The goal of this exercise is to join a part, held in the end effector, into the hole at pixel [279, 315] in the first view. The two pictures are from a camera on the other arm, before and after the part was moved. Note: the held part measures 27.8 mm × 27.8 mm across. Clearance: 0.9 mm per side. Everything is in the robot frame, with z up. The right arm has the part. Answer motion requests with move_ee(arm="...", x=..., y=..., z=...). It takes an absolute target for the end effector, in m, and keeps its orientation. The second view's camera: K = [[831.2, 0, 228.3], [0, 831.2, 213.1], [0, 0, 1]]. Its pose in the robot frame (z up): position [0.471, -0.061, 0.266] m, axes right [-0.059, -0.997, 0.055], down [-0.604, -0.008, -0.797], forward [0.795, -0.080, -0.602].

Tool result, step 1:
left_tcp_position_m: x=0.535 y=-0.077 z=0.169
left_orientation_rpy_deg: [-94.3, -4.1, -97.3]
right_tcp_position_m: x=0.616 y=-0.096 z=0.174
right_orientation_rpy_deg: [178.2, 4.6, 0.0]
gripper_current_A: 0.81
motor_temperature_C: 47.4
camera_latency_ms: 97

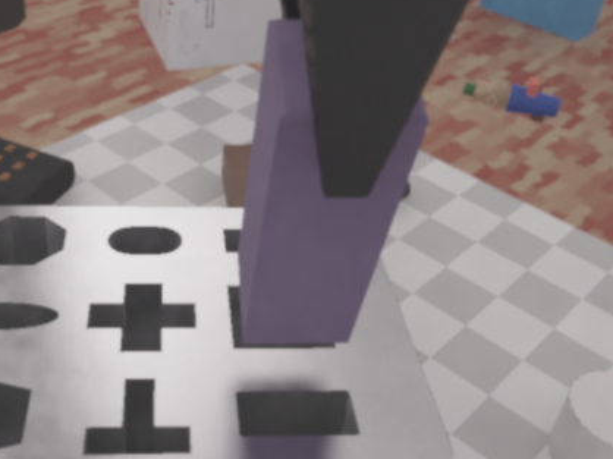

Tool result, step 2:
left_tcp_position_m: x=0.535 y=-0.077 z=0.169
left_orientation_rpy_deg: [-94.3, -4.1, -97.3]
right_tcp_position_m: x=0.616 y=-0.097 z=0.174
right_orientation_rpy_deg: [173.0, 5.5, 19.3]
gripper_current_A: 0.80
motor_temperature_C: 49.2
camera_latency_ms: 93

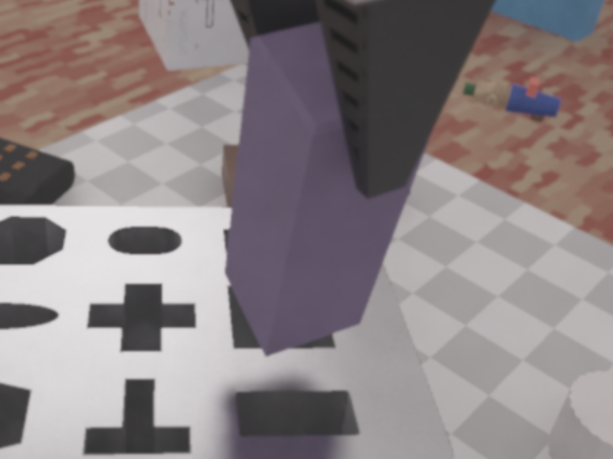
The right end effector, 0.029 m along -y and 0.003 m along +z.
move_ee(arm="right", x=0.616, y=-0.126, z=0.177)
